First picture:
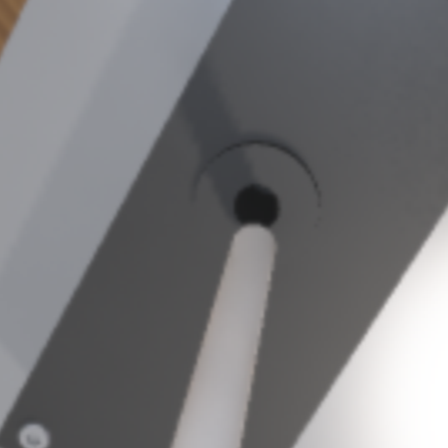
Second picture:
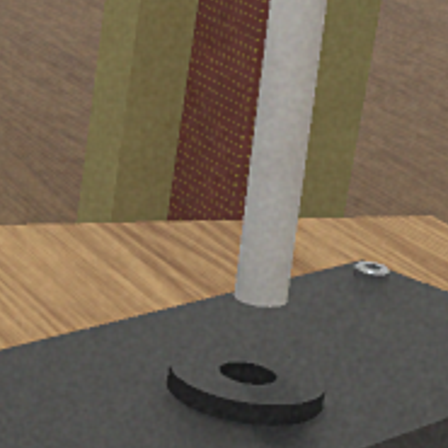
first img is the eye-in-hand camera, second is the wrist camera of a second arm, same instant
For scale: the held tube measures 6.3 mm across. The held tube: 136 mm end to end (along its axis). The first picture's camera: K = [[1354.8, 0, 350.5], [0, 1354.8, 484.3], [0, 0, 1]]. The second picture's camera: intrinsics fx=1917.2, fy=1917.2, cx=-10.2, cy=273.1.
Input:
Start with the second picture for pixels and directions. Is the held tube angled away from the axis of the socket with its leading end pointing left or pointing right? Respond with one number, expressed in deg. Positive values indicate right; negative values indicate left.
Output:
2
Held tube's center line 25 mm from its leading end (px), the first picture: (242, 296)
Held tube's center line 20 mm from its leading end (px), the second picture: (281, 136)
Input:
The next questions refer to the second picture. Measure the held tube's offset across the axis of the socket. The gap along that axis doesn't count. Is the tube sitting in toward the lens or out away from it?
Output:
out
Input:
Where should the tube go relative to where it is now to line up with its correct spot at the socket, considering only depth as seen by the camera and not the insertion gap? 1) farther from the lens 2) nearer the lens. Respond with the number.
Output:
2
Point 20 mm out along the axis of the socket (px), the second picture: (273, 213)
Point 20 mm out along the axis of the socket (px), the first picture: (243, 241)
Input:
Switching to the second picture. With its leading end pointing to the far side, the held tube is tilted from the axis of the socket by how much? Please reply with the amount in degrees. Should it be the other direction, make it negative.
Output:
0
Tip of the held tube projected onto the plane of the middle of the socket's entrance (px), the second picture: (250, 362)
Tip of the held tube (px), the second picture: (260, 297)
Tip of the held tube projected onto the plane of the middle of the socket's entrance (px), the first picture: (259, 232)
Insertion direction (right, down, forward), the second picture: [-0.11, 0.94, 0.33]
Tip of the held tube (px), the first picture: (253, 246)
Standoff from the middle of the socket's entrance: 8.3 mm
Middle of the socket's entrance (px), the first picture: (256, 207)
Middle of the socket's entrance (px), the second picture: (247, 373)
